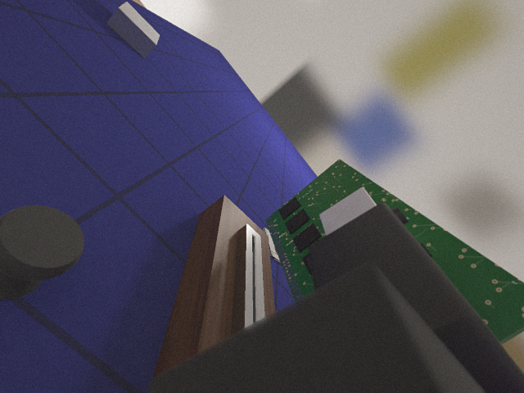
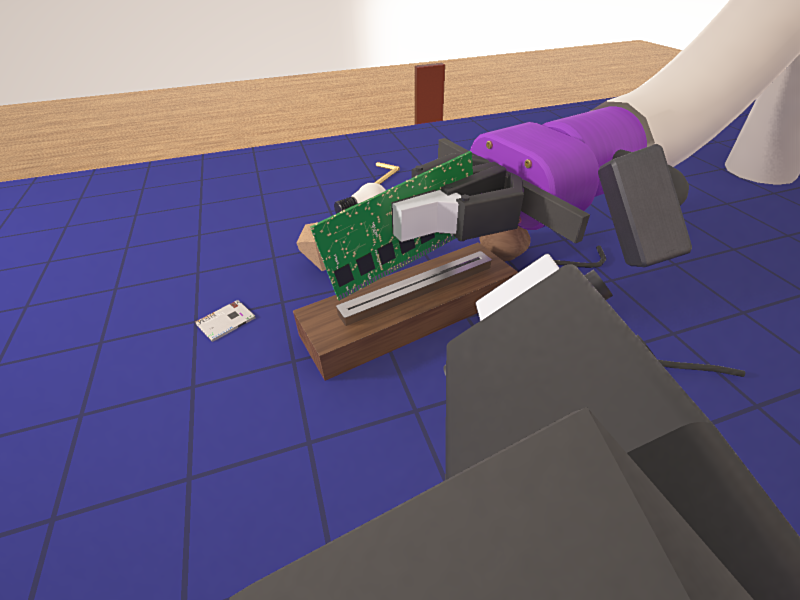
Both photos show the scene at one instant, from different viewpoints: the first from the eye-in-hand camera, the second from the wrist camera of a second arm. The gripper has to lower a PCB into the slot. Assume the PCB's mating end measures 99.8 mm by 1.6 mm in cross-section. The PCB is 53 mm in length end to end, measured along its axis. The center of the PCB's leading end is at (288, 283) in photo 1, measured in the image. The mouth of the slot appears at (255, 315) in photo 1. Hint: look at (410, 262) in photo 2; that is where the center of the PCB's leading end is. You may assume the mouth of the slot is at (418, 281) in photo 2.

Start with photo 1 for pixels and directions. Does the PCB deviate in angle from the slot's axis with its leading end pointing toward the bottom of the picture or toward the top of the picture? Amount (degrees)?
Down, 7°

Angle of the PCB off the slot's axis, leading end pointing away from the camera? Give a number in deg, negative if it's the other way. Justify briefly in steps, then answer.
If it were straight, the PCB would be seen about 67° from end-on
It's seen about 74° from end-on
Its rear end leans 74 - 67 = 7° further from the camera, so its leading end points nearer to the camera
=> -7

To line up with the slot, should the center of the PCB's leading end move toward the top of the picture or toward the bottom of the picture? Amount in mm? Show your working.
Leading end at (288, 283), slot at (255, 315)
Gap along the axis ≈ 17.5 mm
Pushed straight in, it lands at (255, 302)
Its miss has a component of 11.3 px toward the top of the picture
Scale that way ≈ 2.6 px/mm
Offset = 11.3 / 2.6 = 4.3 mm
=> Down, 4.3 mm

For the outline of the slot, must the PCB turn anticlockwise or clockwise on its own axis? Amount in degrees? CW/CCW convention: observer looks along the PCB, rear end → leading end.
Clockwise, 1°

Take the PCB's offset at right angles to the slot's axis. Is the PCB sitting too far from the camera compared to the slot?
Yes

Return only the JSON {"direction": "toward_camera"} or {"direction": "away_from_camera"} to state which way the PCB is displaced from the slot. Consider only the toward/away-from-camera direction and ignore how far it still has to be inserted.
{"direction": "away_from_camera"}

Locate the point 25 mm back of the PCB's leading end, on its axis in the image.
(338, 245)

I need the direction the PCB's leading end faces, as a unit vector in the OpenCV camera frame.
[-0.75, 0.64, 0.17]

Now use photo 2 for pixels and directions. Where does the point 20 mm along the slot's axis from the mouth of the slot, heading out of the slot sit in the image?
(418, 255)

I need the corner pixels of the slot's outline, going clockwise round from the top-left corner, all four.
(350, 306), (476, 258), (478, 259), (352, 308)

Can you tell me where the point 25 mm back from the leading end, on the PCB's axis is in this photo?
(403, 229)

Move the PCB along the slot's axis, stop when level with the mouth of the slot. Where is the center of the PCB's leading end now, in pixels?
(410, 284)
